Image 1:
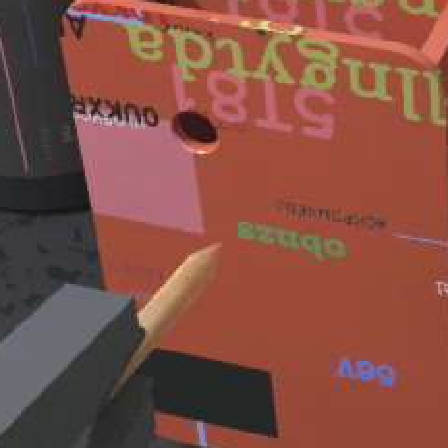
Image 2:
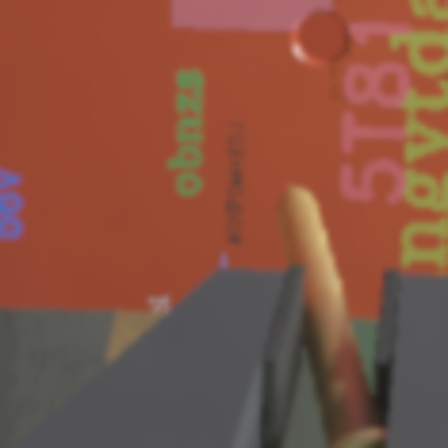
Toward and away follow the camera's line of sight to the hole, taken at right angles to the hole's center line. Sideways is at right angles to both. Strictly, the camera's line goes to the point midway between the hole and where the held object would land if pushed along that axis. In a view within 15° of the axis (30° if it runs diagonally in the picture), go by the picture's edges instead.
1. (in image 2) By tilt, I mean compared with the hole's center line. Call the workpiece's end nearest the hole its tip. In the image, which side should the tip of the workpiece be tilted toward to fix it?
Right

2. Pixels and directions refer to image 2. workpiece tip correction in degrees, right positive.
11.8

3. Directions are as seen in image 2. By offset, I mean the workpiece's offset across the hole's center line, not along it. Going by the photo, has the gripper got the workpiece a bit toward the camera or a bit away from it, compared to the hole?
A bit away from the camera, 11.2 mm.
